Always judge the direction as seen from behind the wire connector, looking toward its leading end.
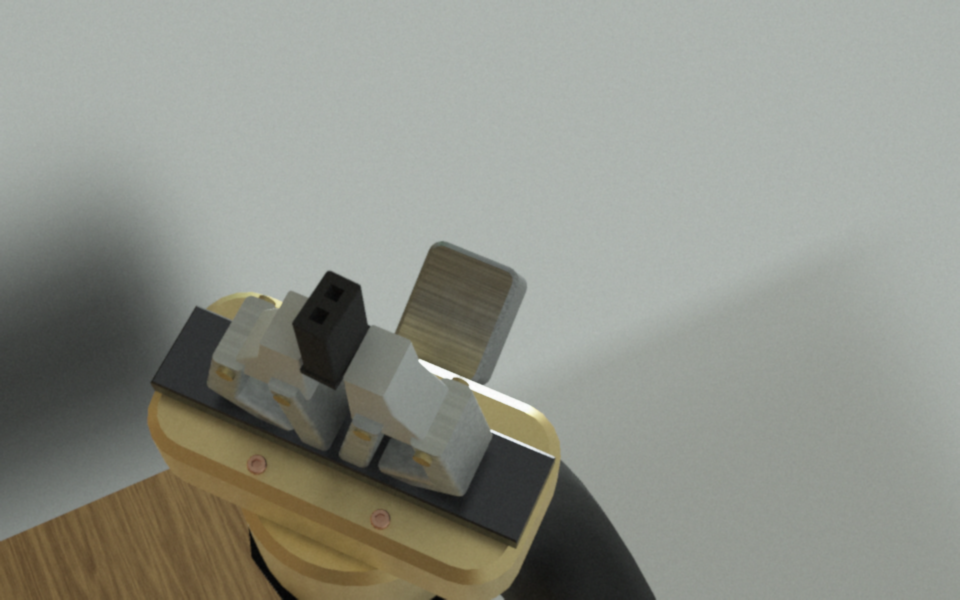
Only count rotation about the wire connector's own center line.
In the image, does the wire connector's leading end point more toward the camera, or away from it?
toward
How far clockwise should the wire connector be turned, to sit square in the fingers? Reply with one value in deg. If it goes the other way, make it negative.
4
